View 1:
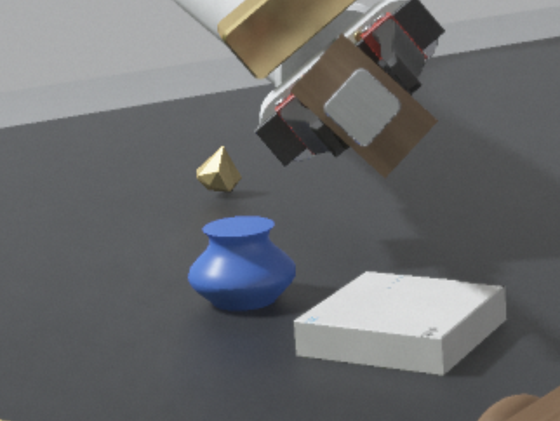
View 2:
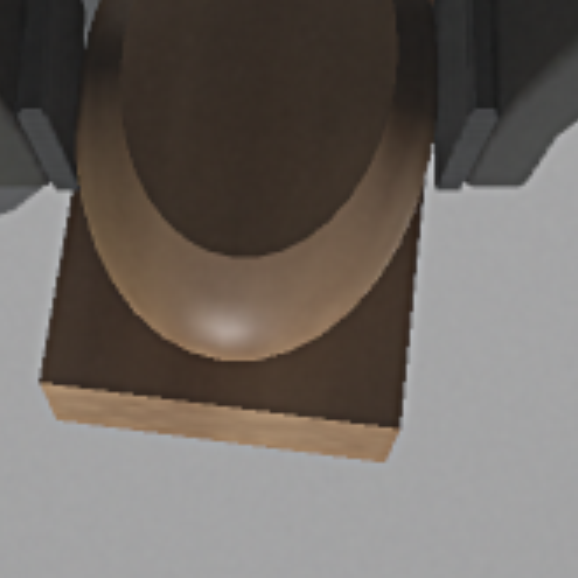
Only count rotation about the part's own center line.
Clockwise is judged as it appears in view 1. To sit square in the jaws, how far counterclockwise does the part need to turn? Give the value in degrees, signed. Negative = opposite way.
-7.3
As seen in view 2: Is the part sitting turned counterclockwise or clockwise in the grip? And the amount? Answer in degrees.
clockwise, 7.3°
